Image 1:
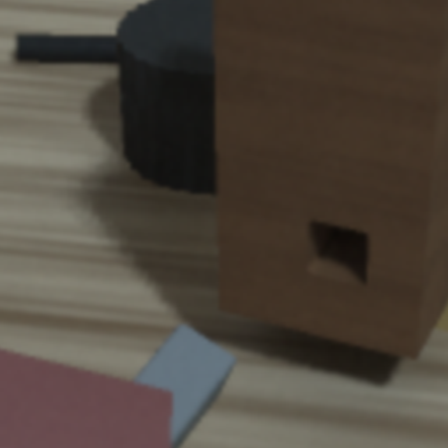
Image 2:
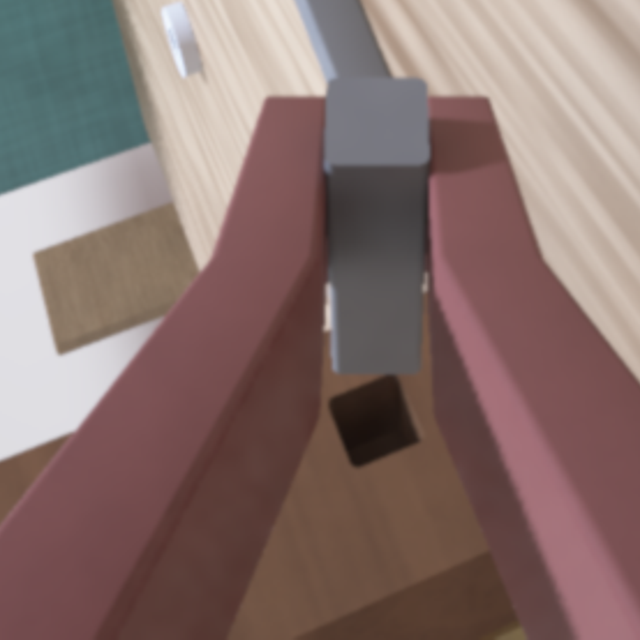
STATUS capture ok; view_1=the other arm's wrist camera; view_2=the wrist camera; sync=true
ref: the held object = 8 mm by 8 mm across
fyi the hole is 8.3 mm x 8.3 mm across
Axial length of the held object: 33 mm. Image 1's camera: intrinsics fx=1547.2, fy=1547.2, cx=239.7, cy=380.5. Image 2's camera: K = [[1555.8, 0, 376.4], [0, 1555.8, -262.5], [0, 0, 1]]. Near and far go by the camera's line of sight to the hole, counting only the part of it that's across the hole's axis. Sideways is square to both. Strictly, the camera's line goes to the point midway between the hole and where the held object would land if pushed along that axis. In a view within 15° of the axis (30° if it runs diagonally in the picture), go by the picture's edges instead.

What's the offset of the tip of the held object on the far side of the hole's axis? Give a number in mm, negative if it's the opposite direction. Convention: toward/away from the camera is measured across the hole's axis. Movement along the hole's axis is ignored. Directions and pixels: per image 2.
-6.6
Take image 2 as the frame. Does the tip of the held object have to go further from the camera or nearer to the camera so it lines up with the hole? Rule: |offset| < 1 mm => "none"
Further
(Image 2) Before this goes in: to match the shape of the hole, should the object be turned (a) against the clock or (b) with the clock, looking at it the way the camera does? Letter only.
a
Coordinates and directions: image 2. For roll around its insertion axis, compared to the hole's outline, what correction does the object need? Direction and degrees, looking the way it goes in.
Counterclockwise 22°
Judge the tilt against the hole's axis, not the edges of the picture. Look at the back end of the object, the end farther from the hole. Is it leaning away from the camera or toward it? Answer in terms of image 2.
Toward it
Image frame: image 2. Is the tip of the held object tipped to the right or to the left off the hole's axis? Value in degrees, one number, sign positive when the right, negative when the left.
-3
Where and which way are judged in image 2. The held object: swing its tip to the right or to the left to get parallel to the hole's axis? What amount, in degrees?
3 deg right
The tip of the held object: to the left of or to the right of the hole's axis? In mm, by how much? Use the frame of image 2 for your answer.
1.0 mm right
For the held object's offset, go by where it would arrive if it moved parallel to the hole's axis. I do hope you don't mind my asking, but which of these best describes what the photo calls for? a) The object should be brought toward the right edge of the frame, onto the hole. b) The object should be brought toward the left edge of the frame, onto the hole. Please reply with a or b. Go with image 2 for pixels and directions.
b
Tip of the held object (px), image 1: [198, 361]
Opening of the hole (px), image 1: [337, 253]
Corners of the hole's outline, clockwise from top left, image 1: [307, 219], [369, 233], [366, 286], [306, 272]
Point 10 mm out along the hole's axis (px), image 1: [308, 295]
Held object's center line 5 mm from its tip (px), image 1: [178, 386]
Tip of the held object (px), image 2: [376, 332]
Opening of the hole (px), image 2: [375, 419]
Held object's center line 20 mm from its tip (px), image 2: [376, 210]
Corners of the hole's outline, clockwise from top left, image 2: [324, 399], [396, 370], [426, 439], [352, 470]
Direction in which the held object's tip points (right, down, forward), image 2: [0.00, 0.75, 0.66]
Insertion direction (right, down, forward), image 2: [0.05, 0.78, 0.63]
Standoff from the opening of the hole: 28.4 mm
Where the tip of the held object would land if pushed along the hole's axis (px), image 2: [391, 479]
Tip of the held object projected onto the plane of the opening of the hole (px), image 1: [289, 236]
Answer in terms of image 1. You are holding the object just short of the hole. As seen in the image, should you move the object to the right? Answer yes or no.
Yes
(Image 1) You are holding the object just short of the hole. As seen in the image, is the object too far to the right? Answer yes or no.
No
